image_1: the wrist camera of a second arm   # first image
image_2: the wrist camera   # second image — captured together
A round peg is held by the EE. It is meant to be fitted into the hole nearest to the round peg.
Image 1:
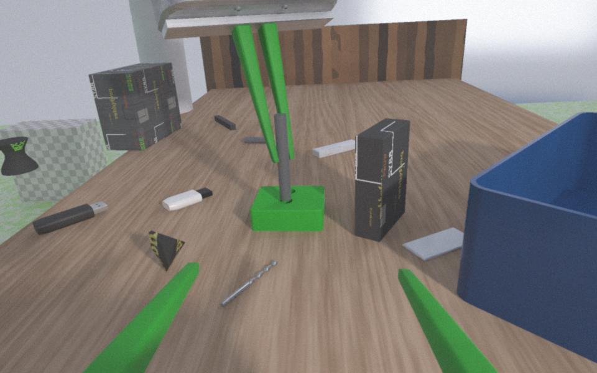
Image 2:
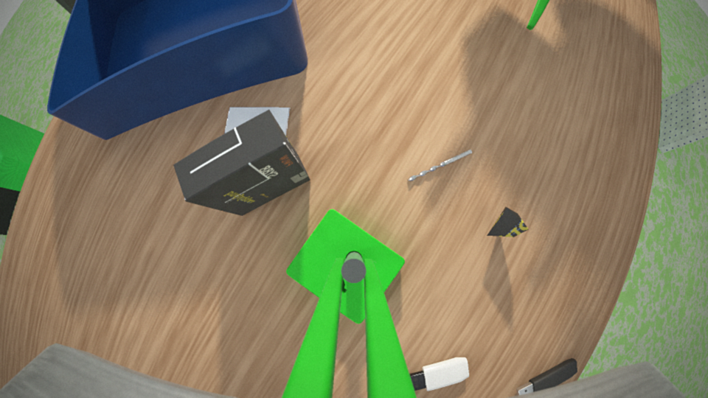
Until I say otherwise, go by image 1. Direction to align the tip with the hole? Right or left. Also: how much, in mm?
0.2 mm right
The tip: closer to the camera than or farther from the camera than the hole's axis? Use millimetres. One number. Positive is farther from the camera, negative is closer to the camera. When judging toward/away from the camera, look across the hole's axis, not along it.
0.1
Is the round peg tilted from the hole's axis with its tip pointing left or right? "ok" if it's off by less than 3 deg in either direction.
ok
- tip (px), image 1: x=285, y=198
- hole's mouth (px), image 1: x=286, y=200
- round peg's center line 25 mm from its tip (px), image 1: x=283, y=167
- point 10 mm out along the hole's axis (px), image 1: x=285, y=188
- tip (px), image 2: x=354, y=259
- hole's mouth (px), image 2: x=353, y=259
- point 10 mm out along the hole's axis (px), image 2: x=353, y=260
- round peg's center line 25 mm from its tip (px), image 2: x=354, y=263
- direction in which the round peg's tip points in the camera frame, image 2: [0.00, 0.14, 0.99]
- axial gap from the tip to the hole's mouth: 1.9 mm
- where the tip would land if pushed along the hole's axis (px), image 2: x=354, y=259
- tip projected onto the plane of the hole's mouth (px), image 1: x=285, y=200
